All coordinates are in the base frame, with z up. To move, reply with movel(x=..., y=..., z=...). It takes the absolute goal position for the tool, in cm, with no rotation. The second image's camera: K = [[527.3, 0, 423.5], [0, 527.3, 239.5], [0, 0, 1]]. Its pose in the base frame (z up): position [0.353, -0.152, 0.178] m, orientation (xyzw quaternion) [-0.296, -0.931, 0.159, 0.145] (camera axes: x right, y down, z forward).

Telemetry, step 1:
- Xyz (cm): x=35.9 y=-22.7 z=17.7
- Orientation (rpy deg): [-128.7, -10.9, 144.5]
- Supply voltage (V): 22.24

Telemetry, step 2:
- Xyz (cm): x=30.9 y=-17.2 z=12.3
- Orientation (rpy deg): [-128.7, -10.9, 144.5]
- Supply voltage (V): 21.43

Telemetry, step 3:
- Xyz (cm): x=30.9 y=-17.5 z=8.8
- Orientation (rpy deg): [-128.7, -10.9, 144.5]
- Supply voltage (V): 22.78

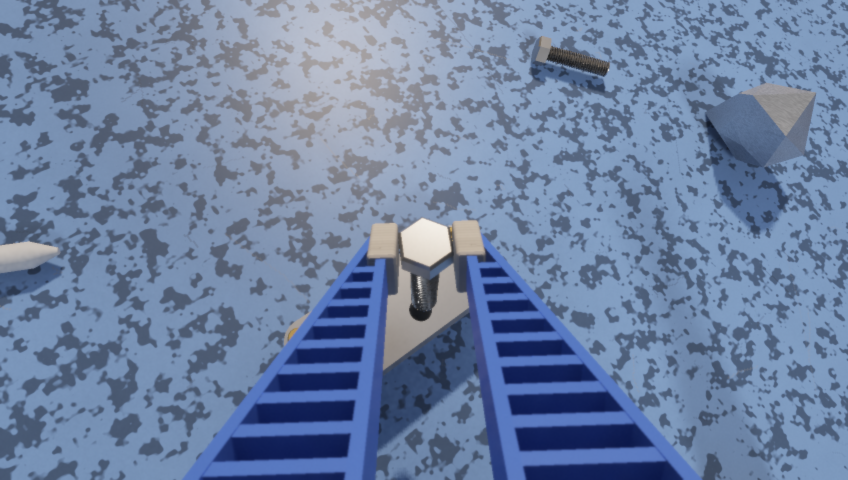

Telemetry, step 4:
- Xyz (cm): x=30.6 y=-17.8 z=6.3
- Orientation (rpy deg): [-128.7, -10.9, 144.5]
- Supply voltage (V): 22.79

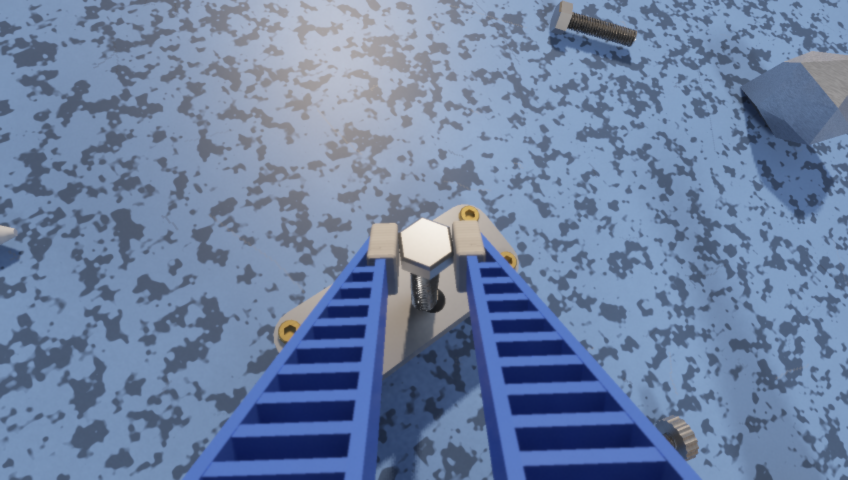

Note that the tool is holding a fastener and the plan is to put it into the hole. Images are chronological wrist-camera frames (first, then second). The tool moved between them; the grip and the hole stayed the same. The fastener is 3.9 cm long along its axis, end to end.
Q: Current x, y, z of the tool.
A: x=30.6 y=-17.8 z=6.3

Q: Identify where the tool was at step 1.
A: x=35.9 y=-22.7 z=17.7

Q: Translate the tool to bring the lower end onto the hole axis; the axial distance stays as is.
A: movel(x=30.3, y=-17.7, z=6.3)
